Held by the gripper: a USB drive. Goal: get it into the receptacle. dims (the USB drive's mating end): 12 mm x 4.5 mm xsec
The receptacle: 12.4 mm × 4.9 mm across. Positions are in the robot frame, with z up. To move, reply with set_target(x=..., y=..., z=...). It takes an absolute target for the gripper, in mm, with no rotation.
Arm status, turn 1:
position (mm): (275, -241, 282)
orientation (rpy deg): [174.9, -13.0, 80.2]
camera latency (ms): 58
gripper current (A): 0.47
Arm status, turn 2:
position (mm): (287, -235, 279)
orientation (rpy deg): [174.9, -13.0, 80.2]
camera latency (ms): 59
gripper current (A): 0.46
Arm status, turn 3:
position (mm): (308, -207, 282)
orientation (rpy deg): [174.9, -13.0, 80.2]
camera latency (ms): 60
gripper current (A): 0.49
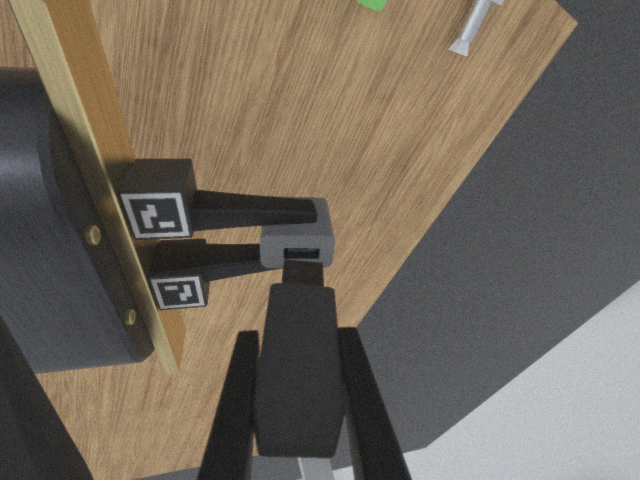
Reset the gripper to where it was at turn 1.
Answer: set_target(x=275, y=-241, z=282)

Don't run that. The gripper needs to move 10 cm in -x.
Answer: set_target(x=208, y=-207, z=282)
